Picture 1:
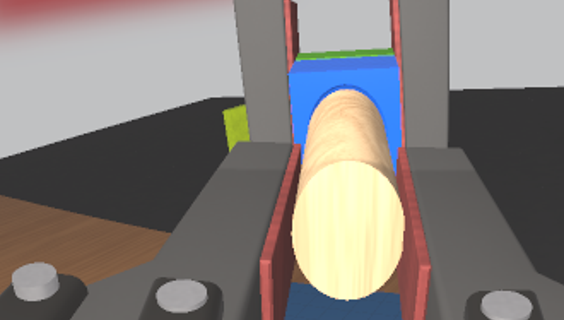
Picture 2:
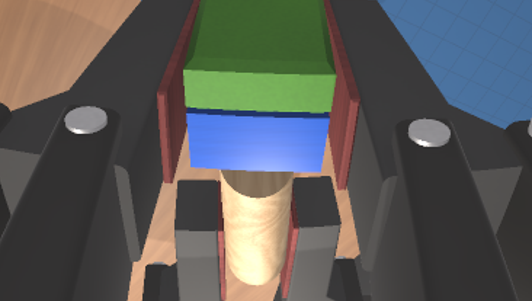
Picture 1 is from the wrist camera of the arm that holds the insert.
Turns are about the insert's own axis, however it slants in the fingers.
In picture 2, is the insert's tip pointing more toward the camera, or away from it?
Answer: Toward
